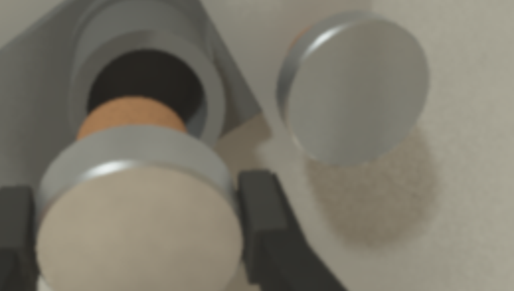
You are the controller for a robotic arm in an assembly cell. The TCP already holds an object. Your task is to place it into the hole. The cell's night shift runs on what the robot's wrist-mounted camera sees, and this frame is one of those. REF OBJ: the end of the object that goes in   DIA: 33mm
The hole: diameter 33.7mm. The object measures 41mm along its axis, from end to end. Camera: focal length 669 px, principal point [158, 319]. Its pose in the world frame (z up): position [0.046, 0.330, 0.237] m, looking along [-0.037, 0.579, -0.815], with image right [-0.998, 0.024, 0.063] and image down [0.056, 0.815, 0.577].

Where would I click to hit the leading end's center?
[132, 149]

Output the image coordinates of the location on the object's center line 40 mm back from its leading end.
[140, 251]

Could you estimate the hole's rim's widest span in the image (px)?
122 px

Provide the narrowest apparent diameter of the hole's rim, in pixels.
120 px

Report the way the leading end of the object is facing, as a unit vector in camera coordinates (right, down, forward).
[-0.07, -0.73, 0.69]

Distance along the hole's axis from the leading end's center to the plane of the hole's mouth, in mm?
18.2 mm

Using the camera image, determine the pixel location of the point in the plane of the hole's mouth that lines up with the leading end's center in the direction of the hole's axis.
[130, 125]

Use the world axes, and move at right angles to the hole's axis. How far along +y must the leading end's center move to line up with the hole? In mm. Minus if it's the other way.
-3.6

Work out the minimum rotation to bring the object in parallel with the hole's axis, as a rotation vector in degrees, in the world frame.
[11, 0, 0]

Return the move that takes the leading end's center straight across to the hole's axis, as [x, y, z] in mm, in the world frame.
[-4.7, -3.6, 0.0]

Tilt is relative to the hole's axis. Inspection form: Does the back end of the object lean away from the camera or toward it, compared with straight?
The back end leans 11.3° away from the camera.

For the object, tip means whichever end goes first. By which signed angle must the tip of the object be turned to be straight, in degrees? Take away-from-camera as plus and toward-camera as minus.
+11.3°

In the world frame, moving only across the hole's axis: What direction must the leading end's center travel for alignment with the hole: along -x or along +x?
-x

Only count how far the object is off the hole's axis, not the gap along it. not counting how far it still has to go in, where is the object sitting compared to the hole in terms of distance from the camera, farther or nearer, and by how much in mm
farther, 3.3 mm

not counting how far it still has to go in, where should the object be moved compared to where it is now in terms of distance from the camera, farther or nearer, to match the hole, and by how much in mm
nearer, 3.3 mm

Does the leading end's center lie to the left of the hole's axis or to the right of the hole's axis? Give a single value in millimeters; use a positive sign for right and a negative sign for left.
-5.0

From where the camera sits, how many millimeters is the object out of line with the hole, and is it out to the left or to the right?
5.0 mm, to the left
